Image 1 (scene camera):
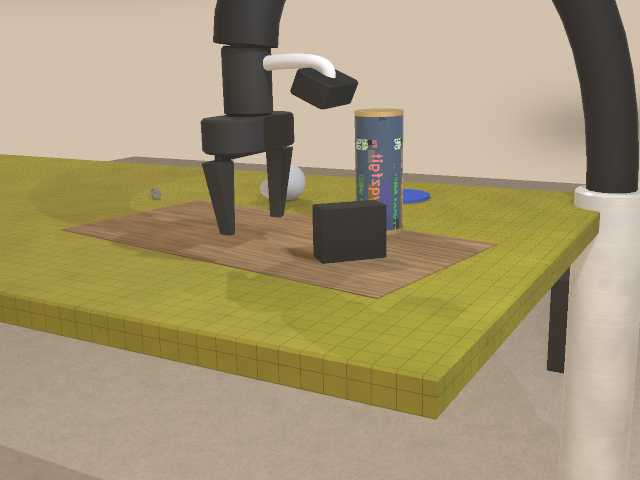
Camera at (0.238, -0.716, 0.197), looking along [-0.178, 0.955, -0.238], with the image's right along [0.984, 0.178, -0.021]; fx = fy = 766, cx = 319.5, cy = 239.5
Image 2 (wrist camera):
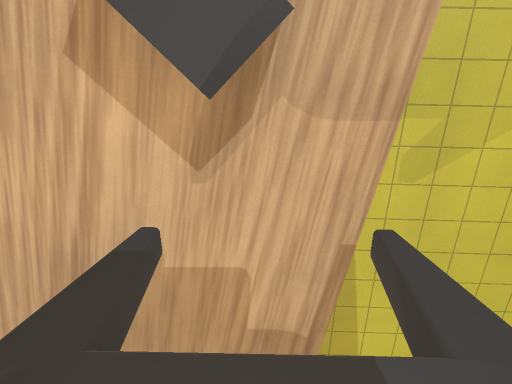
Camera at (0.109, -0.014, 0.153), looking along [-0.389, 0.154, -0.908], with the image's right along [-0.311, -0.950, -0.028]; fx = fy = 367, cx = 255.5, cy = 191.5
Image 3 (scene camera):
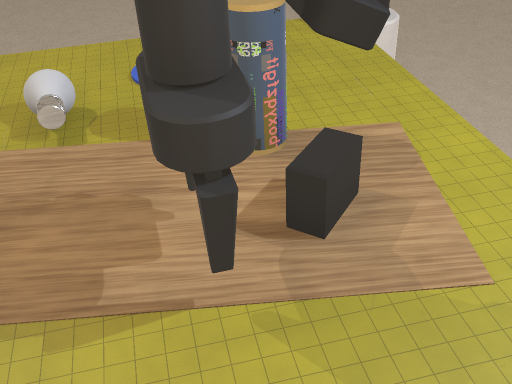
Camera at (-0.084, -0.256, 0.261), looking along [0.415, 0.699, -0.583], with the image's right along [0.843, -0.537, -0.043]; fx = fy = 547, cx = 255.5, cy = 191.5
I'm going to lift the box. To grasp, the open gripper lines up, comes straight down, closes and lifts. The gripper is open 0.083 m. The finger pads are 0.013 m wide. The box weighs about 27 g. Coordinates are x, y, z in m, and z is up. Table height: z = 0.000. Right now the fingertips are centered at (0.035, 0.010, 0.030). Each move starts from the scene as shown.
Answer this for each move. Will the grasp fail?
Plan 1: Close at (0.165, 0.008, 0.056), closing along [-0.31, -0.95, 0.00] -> Yes.
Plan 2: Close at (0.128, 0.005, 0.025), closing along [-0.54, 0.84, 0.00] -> No.
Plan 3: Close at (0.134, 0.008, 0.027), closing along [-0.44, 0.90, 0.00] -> No.
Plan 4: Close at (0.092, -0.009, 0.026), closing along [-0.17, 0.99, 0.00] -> Yes.
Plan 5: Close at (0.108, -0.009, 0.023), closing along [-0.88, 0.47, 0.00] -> Yes.
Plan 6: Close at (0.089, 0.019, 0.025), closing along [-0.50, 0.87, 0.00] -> Yes.
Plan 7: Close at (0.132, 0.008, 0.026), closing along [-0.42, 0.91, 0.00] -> No.
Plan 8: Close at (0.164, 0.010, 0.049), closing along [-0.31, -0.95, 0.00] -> Yes.
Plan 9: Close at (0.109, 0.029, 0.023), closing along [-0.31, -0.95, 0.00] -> Yes.
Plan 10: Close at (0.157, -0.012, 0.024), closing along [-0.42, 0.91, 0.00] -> Yes.
